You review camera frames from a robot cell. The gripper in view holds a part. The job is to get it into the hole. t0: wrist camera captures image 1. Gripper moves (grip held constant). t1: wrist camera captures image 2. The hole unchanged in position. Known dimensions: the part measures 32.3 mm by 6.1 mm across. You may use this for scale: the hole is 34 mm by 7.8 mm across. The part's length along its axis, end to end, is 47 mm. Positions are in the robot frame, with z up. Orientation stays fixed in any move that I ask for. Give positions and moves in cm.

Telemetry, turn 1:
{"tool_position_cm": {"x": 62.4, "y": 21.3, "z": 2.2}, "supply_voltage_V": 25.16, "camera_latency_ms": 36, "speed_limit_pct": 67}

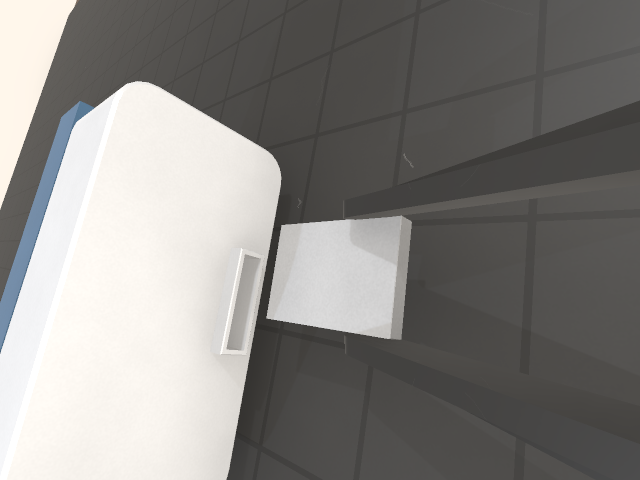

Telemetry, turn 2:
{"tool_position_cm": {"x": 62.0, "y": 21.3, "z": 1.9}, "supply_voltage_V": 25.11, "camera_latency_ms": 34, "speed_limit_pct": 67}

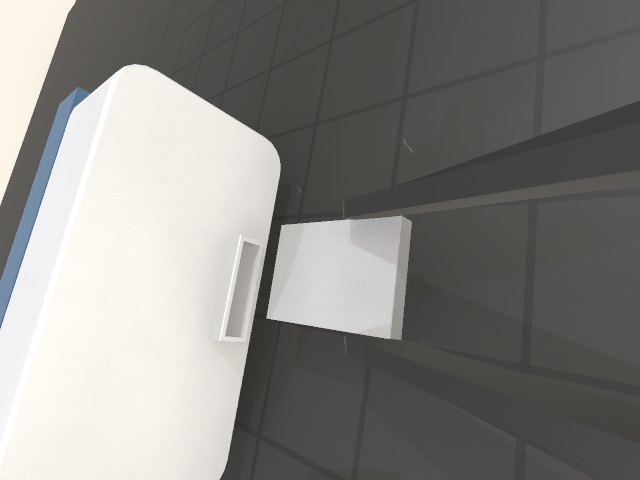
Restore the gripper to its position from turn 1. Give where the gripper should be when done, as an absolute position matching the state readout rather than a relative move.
{"x": 62.4, "y": 21.3, "z": 2.2}
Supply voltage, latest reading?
25.11 V
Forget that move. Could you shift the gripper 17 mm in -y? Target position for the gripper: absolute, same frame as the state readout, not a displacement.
{"x": 62.0, "y": 19.6, "z": 1.9}
